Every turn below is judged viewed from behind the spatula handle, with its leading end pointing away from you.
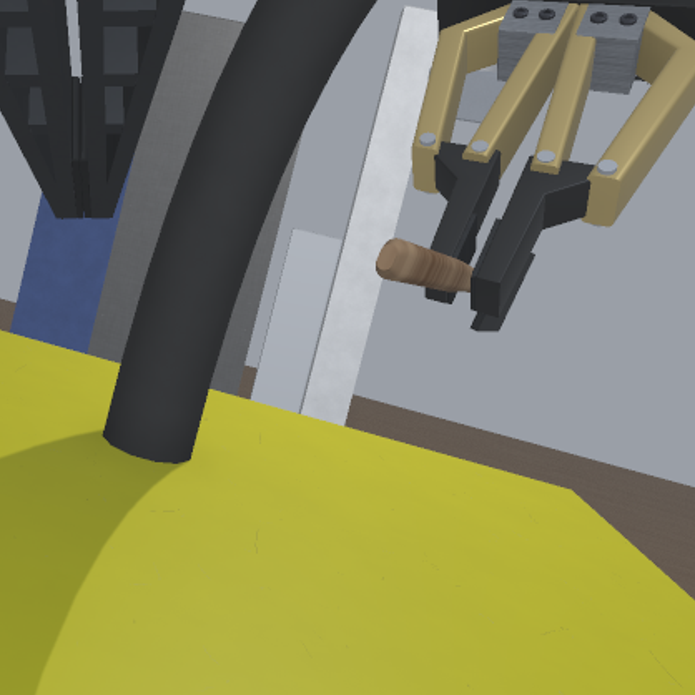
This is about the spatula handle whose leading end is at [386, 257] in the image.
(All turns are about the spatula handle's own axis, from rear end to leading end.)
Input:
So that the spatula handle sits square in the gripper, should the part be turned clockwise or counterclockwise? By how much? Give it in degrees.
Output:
9 degrees clockwise
